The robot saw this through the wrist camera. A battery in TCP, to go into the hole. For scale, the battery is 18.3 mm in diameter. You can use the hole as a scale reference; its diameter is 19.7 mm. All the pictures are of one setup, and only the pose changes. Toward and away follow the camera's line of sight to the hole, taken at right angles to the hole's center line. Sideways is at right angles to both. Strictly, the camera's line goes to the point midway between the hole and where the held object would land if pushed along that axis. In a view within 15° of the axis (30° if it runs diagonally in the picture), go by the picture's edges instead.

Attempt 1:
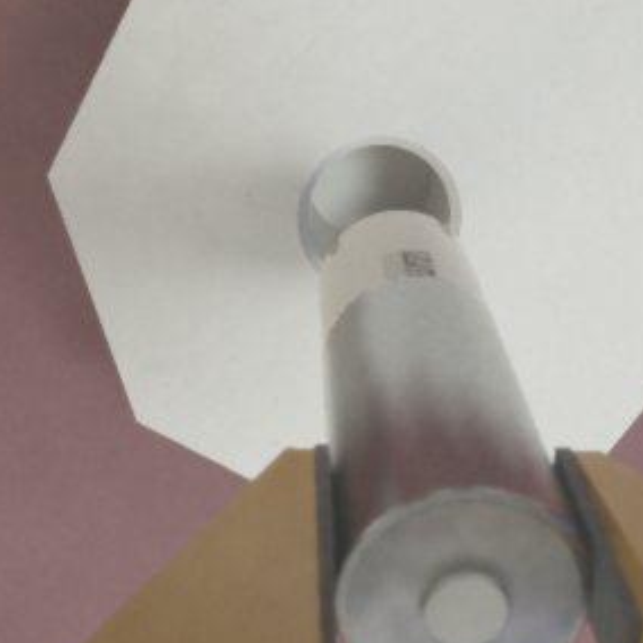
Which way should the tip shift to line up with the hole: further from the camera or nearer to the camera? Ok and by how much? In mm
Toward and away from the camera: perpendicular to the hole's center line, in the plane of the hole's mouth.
nearer, 0.3 mm
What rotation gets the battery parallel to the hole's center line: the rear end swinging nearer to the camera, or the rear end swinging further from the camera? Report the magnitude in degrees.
nearer, 0.1 degrees
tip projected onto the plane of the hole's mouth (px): (382, 222)
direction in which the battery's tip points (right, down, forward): [-0.01, -0.52, 0.86]
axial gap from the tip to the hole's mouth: 25.6 mm

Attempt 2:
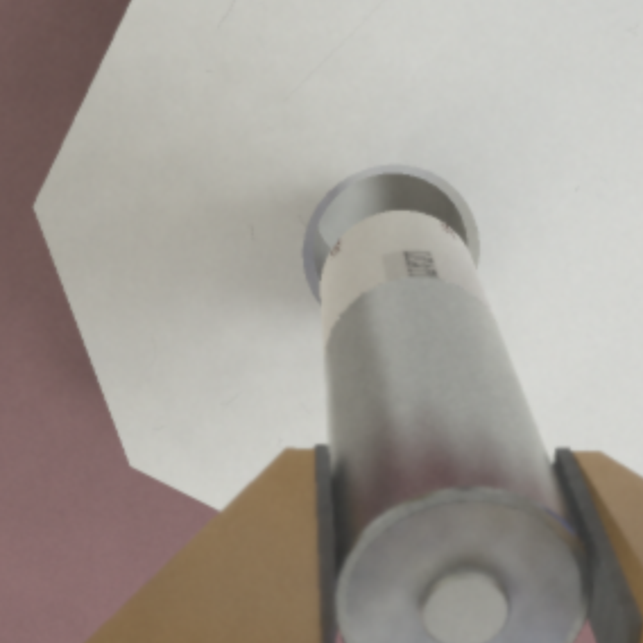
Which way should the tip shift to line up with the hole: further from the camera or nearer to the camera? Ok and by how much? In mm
0.0 mm
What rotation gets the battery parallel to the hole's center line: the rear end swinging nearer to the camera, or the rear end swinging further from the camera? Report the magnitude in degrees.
0.0 degrees
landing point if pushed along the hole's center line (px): (391, 254)
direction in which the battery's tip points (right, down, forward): [-0.01, -0.52, 0.86]
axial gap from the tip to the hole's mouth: 11.9 mm

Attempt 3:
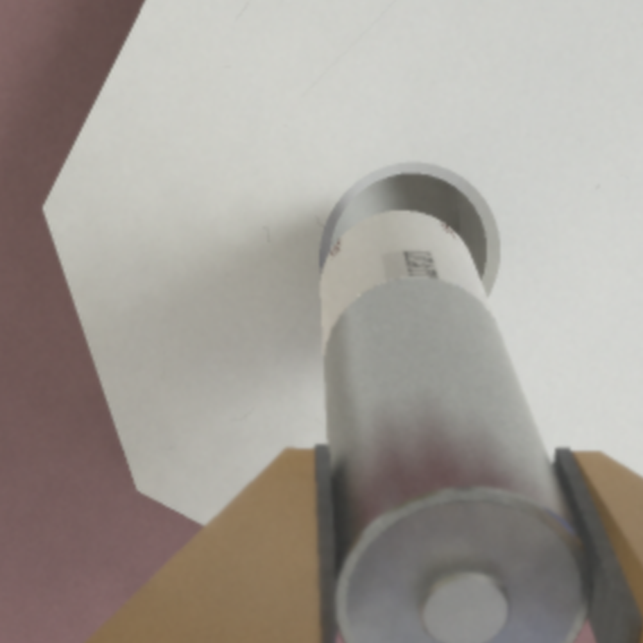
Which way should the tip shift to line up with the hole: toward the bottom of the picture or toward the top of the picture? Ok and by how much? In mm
up, 2.1 mm
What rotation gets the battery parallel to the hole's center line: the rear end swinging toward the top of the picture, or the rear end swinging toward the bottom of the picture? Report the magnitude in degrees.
up, 8.7 degrees
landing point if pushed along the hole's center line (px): (391, 274)
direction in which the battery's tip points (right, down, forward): [-0.01, -0.52, 0.86]
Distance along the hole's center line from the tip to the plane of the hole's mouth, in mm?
Unclear from nearly end-on: about 0 to 15 mm. A side view would help.

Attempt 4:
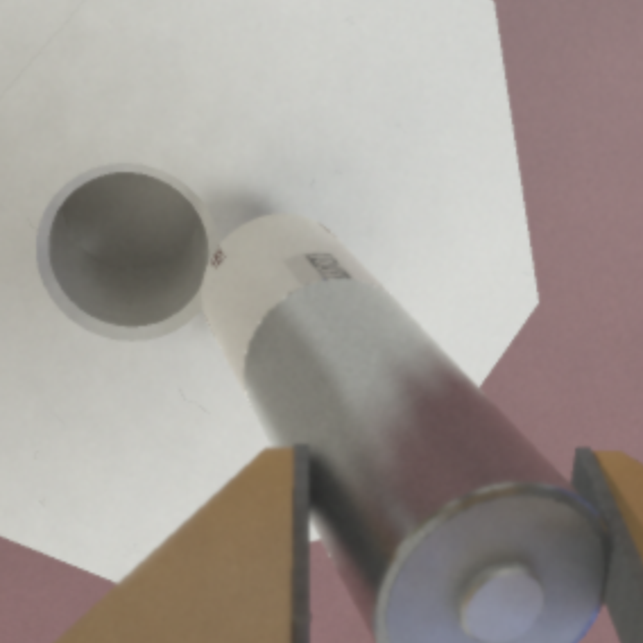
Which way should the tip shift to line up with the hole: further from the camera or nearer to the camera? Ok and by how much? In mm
nearer, 2.2 mm
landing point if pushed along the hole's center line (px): (269, 258)
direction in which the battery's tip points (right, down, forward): [-0.26, -0.50, 0.82]
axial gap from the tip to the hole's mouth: 11.4 mm

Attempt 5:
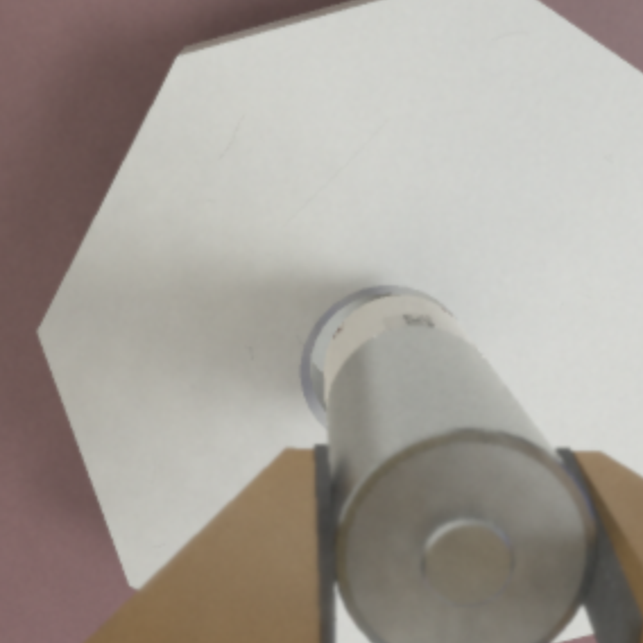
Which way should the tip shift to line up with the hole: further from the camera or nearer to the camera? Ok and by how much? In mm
further, 2.9 mm
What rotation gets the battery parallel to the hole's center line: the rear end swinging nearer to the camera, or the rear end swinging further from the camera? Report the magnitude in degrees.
further, 6.7 degrees
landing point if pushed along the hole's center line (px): (387, 346)
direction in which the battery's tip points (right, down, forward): [0.00, -0.32, 0.95]
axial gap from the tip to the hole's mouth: 10.7 mm

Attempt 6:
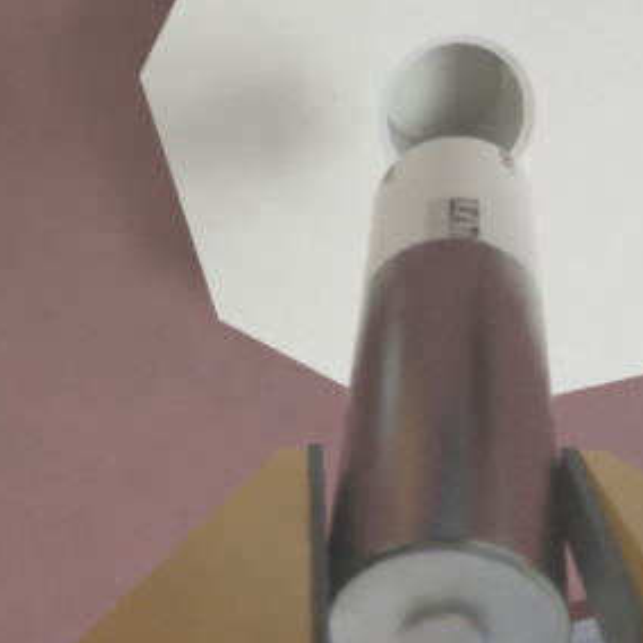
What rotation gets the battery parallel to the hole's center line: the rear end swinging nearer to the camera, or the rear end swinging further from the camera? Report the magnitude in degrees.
nearer, 5.2 degrees
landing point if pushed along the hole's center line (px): (422, 119)
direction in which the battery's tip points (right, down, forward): [0.10, -0.67, 0.74]
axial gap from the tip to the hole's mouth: 40.6 mm
